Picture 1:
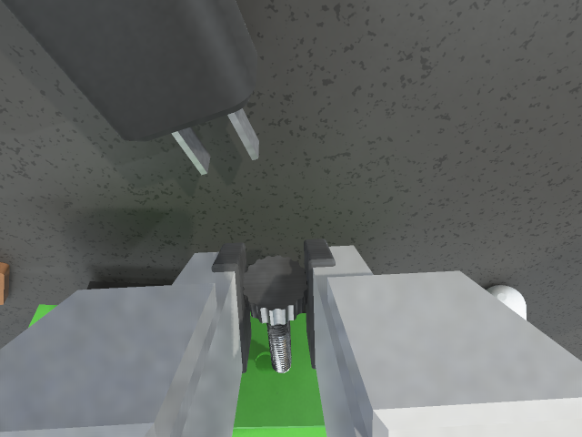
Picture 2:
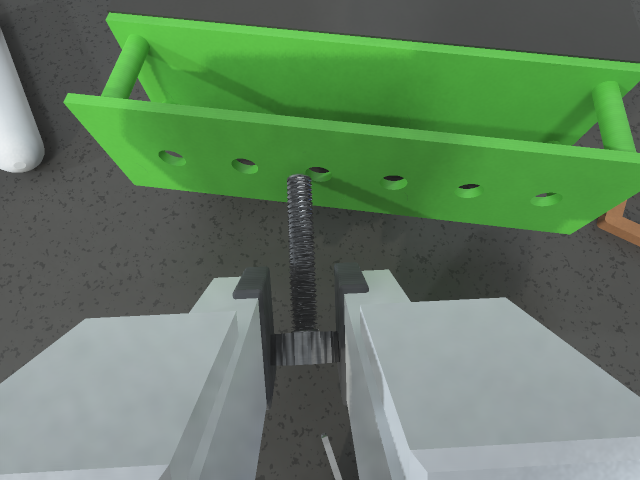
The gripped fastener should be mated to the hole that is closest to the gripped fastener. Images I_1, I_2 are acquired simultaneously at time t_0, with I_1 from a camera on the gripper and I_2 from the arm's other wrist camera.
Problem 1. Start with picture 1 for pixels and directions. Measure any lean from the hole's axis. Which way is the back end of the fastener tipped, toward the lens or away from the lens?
Away from the lens
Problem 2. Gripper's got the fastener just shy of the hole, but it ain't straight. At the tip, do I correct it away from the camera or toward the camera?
Away
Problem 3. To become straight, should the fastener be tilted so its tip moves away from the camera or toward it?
It should be tilted so its tip moves away from the camera.
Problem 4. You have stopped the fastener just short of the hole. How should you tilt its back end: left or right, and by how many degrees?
Right, 12°
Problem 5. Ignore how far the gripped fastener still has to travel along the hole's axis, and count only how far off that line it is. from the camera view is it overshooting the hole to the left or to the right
to the right
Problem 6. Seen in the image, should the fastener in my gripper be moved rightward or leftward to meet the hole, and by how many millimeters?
Leftward, 4.4 mm
